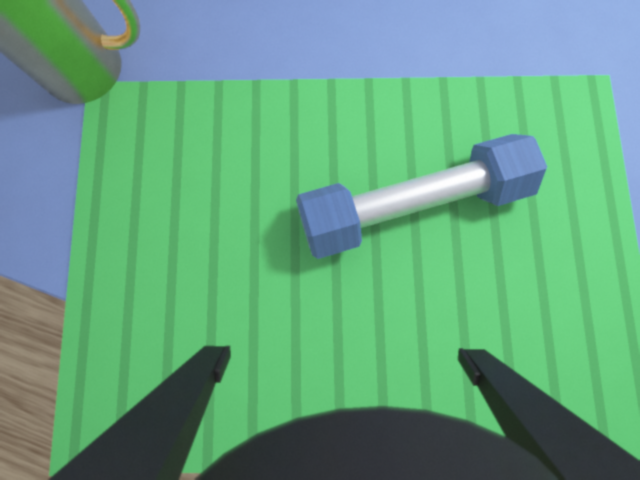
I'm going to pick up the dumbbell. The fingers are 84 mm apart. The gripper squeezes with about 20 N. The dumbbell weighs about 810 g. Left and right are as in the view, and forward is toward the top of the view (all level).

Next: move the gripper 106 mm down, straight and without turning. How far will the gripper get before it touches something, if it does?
All the way

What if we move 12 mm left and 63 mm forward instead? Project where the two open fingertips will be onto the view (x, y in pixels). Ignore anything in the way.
(206, 188) and (416, 191)

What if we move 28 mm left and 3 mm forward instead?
(156, 342) and (382, 345)

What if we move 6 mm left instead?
(213, 350) and (440, 353)

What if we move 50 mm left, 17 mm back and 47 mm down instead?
(145, 380) and (321, 382)

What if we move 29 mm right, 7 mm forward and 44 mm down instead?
(311, 329) and (486, 331)

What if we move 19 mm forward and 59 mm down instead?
(256, 305) and (417, 307)

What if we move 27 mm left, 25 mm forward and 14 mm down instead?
(176, 285) and (378, 288)

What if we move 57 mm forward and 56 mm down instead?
(257, 231) and (415, 233)
